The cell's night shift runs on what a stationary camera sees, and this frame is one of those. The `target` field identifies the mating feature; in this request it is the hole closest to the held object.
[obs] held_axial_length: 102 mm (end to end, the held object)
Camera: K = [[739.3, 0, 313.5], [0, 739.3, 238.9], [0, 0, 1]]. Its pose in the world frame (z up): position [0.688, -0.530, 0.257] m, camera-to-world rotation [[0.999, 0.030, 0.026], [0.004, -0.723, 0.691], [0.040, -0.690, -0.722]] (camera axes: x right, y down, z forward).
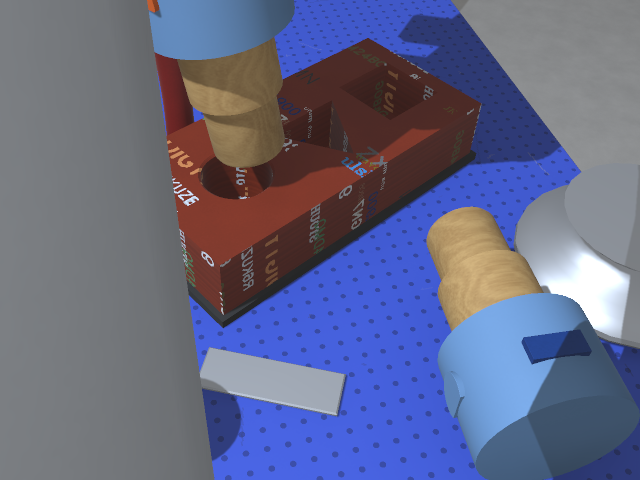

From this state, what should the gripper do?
Tilt the held object's back end 10 deg right and 3 deg toward the camera, pivoting on its leading end. Move the held object 0.006 m left and 0.002 m away from the camera. Then guide it straight in.
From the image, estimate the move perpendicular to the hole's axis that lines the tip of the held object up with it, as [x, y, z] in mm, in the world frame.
[-6.4, 1.0, 0.0]
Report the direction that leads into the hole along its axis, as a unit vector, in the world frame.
[0.00, 0.00, -1.00]
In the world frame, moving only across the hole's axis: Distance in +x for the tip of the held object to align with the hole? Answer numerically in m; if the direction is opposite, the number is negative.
-0.006
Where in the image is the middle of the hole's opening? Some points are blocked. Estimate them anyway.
(236, 173)
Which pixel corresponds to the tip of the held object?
(249, 146)
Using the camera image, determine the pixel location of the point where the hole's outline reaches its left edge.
(200, 174)
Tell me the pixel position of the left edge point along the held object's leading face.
(216, 151)
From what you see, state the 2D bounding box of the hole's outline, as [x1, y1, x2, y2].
[200, 149, 272, 197]
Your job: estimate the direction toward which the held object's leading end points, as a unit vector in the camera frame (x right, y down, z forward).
[0.14, 0.71, 0.69]
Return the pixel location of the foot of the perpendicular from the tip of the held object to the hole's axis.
(235, 144)
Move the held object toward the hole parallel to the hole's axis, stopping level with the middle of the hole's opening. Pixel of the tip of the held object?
(250, 175)
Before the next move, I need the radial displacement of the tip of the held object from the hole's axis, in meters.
0.006
